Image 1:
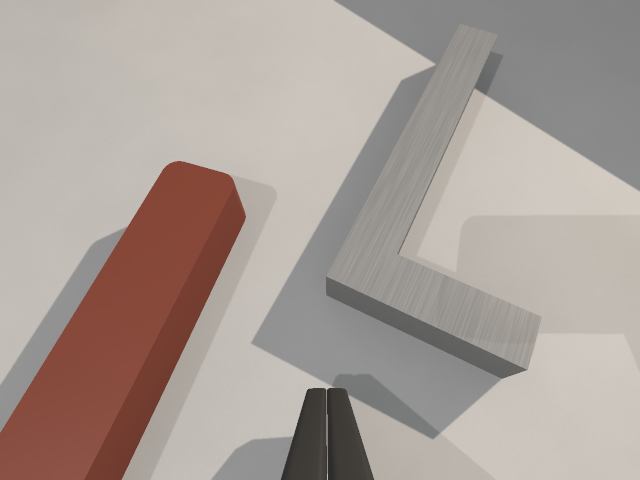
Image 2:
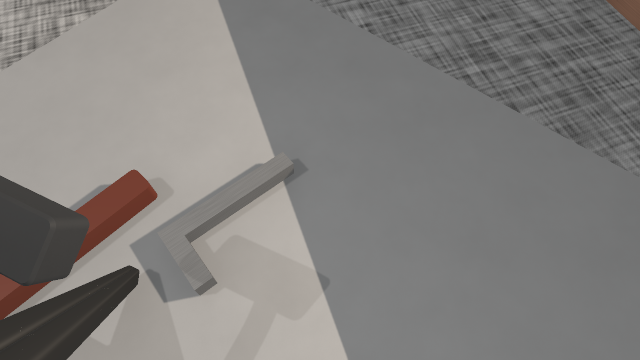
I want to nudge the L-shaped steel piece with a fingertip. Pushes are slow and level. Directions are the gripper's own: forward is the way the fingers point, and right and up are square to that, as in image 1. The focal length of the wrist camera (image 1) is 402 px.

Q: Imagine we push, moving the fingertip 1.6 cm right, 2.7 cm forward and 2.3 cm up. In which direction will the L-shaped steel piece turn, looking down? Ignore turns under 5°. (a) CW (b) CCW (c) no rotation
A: c
